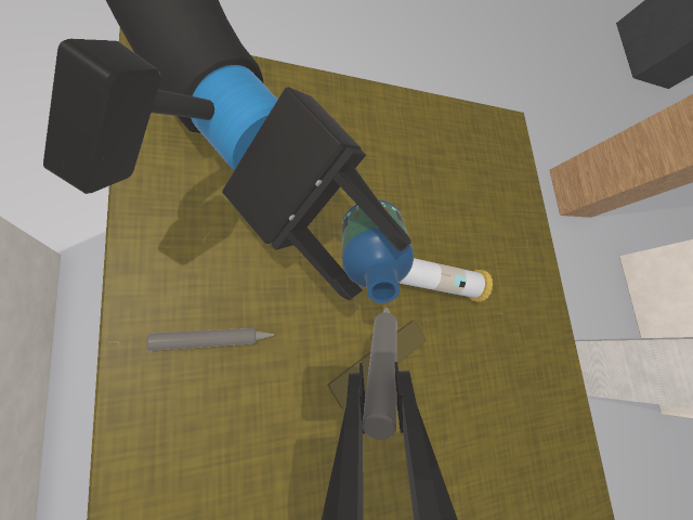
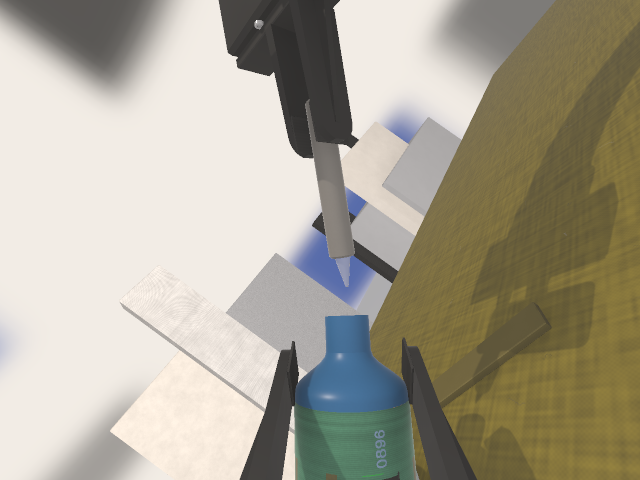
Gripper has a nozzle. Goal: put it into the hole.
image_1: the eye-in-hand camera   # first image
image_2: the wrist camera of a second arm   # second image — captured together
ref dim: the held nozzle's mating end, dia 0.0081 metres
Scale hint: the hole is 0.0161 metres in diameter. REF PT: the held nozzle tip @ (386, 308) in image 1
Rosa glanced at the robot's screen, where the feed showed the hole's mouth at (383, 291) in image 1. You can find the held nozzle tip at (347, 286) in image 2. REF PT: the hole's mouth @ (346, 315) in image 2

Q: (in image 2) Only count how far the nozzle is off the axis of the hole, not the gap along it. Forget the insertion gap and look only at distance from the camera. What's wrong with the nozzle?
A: Too far from the camera.
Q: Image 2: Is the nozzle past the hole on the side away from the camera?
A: Yes
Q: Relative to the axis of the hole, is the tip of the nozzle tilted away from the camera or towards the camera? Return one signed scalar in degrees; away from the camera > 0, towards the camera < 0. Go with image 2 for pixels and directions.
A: 17.2
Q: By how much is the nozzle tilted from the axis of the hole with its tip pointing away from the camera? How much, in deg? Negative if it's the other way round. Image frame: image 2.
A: 17.2
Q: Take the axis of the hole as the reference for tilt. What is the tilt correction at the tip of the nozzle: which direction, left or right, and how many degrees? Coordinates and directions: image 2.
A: Left, 5.8°
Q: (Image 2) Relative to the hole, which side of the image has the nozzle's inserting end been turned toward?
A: Right
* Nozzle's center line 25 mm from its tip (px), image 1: (385, 330)
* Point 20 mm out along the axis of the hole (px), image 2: (344, 275)
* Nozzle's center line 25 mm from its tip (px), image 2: (339, 238)
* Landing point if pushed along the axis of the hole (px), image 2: (348, 315)
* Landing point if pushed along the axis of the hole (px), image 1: (383, 293)
